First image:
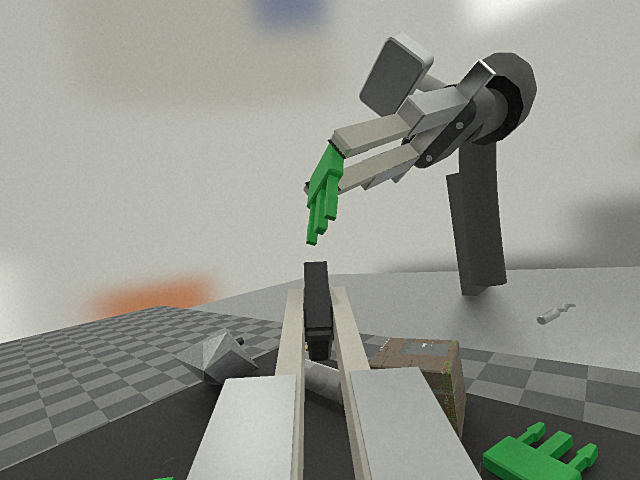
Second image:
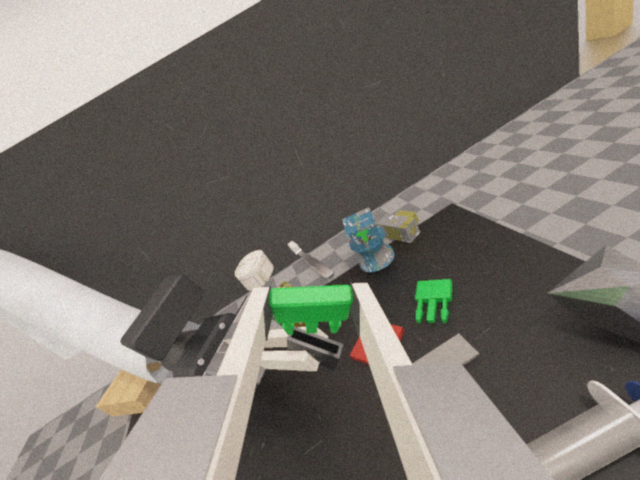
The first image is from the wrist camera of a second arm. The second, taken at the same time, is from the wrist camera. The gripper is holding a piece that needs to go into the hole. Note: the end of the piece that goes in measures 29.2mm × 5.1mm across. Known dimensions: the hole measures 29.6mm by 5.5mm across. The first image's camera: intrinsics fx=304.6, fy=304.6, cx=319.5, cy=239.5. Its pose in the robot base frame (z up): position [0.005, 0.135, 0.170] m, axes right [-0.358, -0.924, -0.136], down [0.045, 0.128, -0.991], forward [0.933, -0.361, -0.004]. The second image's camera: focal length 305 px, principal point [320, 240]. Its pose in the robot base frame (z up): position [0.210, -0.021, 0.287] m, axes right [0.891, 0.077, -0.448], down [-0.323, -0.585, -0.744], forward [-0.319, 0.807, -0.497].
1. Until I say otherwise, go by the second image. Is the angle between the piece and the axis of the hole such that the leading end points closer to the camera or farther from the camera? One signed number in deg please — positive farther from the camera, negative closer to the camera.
7
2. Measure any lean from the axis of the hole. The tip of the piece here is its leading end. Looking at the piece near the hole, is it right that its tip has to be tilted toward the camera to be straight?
Yes
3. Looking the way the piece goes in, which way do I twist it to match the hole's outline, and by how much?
Clockwise, 23°
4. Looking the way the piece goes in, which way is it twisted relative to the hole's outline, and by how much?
Counterclockwise, 23°
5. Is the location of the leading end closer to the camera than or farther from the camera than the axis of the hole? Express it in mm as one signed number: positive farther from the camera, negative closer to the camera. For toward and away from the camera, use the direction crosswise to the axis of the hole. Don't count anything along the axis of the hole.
-2.8
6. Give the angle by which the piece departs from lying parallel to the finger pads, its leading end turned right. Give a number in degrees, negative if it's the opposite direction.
0
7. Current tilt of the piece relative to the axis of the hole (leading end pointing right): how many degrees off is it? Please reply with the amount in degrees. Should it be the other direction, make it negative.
1
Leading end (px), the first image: [320, 231]
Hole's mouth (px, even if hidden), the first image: [315, 280]
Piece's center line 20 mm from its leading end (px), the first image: [323, 199]
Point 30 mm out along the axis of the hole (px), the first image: [312, 225]
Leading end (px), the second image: [311, 329]
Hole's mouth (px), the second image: [314, 341]
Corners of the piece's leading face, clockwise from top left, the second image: [286, 325], [335, 323], [336, 332], [286, 335]
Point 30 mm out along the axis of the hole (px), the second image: [317, 320]
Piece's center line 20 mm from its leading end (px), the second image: [311, 317]
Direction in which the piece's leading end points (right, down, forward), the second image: [-0.02, 0.53, 0.85]
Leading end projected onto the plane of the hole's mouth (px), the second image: [310, 345]
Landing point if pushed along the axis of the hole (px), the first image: [323, 278]
